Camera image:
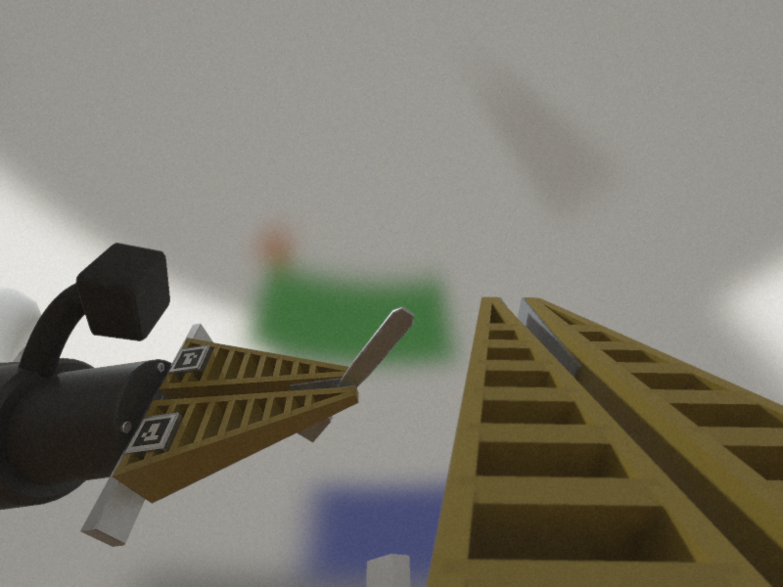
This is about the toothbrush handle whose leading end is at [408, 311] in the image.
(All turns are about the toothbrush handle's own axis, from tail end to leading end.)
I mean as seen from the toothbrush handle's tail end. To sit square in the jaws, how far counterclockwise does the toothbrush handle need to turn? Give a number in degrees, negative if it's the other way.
-19
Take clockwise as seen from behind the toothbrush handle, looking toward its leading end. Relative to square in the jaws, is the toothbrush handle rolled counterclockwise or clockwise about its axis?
counterclockwise
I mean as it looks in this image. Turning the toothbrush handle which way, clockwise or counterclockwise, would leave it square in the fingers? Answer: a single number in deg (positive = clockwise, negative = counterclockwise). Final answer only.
-19
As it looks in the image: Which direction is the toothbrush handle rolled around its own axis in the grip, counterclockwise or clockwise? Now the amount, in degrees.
clockwise, 19 degrees
